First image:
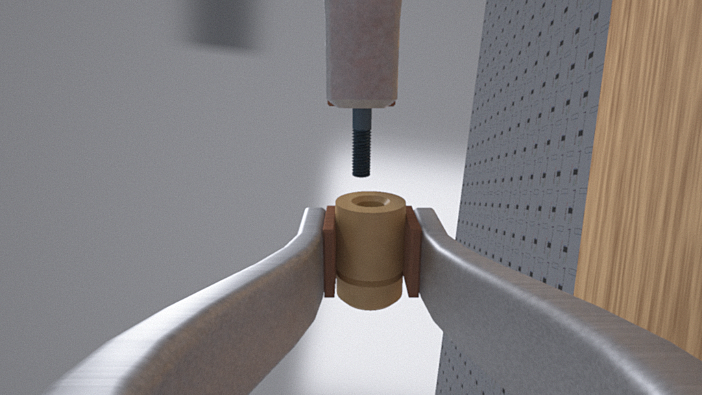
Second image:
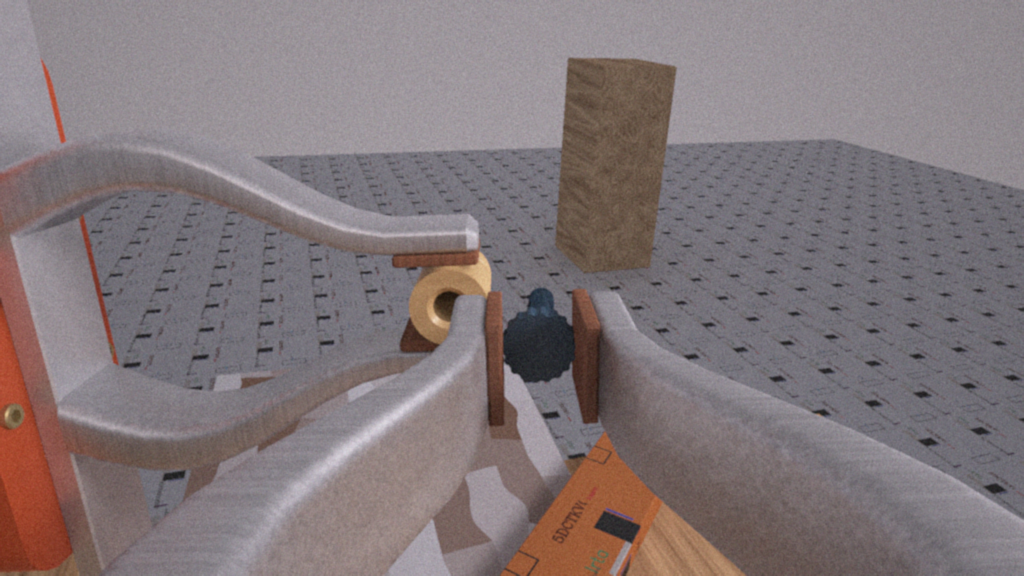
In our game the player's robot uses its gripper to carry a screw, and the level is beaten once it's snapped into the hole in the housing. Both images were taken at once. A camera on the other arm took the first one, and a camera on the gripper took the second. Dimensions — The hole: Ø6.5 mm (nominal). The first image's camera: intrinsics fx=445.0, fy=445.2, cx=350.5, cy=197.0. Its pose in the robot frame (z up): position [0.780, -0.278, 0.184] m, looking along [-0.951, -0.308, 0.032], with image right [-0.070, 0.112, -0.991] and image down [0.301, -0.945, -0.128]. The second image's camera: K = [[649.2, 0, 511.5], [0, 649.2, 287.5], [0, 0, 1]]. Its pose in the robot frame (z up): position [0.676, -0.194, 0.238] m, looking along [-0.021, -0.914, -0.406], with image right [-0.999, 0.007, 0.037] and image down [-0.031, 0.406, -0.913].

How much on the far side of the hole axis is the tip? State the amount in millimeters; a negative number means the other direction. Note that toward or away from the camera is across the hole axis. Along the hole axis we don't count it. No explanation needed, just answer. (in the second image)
-3

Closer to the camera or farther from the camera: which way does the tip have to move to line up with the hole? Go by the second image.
Farther

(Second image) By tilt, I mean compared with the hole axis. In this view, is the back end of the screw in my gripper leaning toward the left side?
Yes

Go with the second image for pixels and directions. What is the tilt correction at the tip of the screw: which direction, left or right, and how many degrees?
Left, 4.0°

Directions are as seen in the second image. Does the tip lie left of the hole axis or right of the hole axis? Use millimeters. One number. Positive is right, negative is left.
18

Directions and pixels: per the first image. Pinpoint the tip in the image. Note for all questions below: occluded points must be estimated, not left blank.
[361, 175]

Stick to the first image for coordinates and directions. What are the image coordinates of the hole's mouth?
[370, 201]

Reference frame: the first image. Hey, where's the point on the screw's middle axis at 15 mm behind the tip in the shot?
[362, 117]

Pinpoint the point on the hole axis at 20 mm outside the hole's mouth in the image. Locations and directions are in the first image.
[371, 110]

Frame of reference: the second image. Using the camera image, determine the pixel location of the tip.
[541, 298]

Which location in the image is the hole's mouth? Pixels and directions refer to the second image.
[449, 308]

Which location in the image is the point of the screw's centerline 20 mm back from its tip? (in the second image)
[539, 338]

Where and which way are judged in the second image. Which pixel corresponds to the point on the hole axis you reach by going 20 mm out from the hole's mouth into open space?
[439, 348]

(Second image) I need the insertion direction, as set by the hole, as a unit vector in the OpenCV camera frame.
[-0.01, -0.30, 0.95]

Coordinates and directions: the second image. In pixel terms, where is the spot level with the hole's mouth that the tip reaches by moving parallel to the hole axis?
[540, 296]

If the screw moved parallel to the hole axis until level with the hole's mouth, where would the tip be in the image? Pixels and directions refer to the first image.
[361, 179]

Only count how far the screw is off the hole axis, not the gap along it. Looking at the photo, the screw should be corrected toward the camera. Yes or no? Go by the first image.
Yes

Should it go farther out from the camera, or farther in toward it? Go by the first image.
Farther in toward the camera, 18 mm.
